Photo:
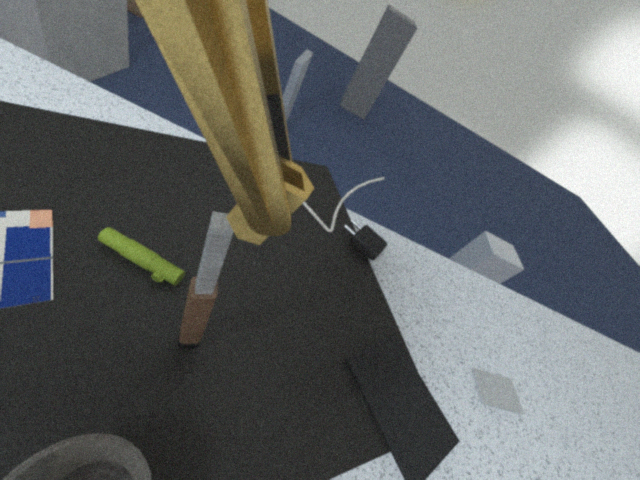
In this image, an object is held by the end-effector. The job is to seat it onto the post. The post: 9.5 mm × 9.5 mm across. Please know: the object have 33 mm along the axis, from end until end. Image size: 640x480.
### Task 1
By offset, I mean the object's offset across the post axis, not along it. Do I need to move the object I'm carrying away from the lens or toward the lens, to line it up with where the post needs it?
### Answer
I need to move it away from the lens.

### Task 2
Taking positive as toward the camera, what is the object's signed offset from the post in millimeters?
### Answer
+3.6 mm

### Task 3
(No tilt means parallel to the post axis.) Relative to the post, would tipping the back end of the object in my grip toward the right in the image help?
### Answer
No

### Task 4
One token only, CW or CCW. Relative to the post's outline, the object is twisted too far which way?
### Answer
CW

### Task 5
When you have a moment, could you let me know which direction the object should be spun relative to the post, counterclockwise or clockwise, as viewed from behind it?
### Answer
Counterclockwise

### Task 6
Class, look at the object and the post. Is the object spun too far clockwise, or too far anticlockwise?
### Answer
clockwise

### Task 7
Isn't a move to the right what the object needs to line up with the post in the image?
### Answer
No

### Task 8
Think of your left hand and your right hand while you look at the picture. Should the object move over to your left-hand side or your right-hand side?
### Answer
It should move over to the left-hand side.

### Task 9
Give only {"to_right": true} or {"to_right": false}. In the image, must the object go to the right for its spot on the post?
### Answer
{"to_right": false}
